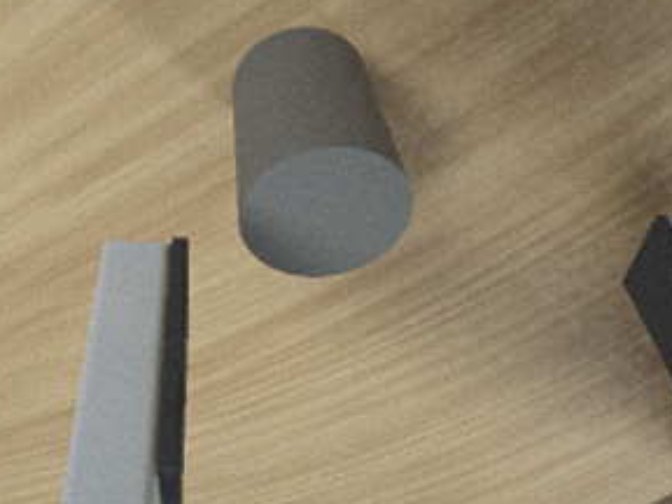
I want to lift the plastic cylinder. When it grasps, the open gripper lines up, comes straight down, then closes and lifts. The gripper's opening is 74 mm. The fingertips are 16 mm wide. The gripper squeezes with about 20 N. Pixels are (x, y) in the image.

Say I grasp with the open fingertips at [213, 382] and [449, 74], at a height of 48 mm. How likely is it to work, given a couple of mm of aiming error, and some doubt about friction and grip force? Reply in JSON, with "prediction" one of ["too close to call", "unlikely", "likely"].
{"prediction": "unlikely"}
